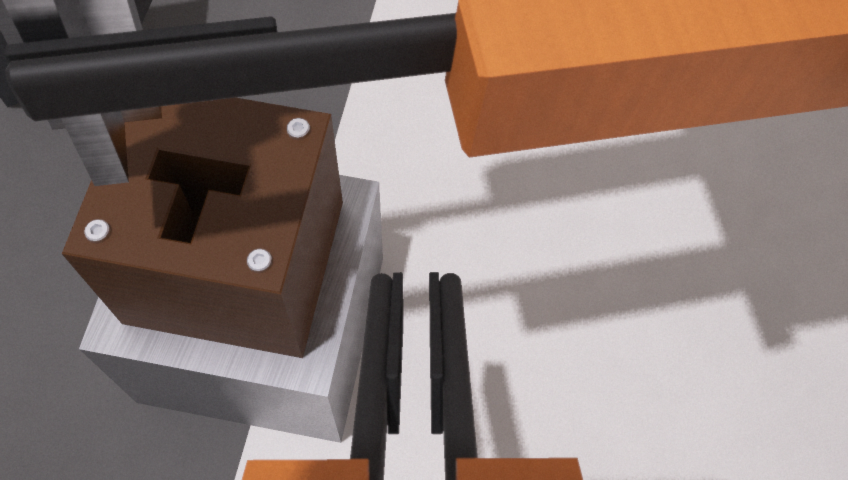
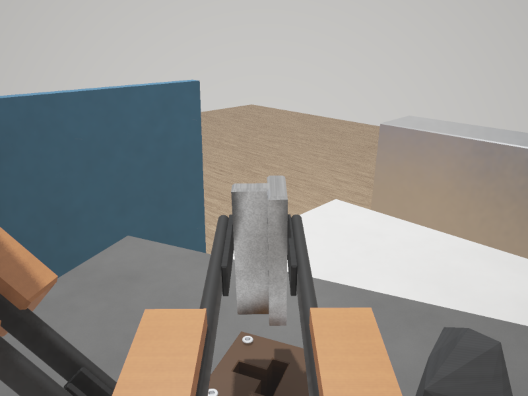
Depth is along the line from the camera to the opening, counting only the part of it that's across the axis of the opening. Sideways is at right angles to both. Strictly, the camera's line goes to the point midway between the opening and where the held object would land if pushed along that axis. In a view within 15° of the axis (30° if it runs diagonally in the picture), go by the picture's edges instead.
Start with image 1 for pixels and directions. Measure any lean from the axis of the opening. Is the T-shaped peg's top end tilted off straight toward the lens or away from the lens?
Toward the lens, 3 degrees.
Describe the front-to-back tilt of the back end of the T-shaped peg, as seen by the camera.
Leaning toward the camera
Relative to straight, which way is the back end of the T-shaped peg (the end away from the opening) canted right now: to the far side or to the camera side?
Camera side
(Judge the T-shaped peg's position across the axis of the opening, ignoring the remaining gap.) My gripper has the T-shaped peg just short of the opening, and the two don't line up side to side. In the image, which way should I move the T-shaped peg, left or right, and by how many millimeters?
Right, 8.0 mm
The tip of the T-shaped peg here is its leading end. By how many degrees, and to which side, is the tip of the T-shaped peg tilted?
4° to the left
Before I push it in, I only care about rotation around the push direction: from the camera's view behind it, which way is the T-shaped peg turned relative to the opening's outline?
Counterclockwise
